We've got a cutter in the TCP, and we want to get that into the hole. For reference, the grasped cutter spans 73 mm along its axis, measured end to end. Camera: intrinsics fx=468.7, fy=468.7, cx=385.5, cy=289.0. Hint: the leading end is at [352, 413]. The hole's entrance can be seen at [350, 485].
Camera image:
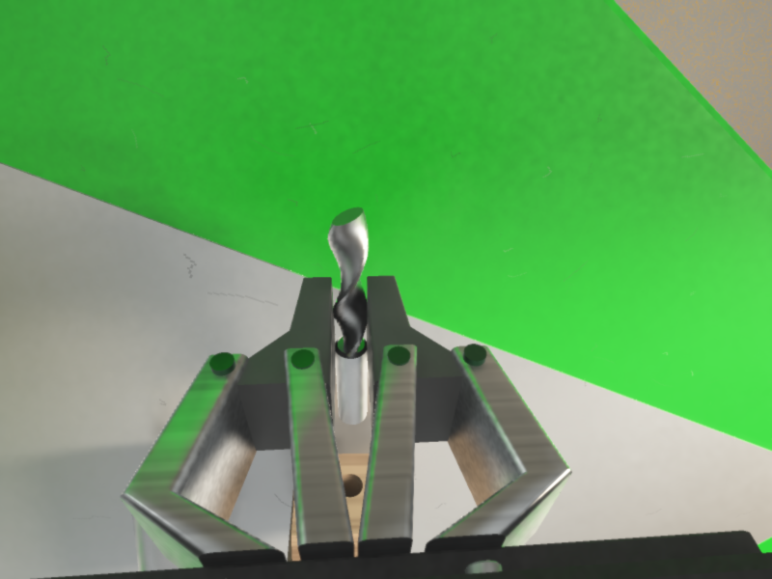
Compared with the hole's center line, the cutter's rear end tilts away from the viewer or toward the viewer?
toward
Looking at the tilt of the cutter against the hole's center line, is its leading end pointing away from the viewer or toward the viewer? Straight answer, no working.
away
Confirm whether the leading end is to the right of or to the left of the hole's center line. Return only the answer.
left
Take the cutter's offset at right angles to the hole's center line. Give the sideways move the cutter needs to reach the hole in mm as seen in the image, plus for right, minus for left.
+1 mm
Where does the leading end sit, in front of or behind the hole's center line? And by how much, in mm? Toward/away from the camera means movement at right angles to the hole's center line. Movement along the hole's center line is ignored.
0 mm
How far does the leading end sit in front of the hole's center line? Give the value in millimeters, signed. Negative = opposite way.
0
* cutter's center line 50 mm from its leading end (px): [349, 295]
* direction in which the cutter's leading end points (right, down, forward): [-0.03, 0.75, 0.67]
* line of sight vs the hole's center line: 32 degrees
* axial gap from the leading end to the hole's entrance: 39 mm
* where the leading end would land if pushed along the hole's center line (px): [346, 485]
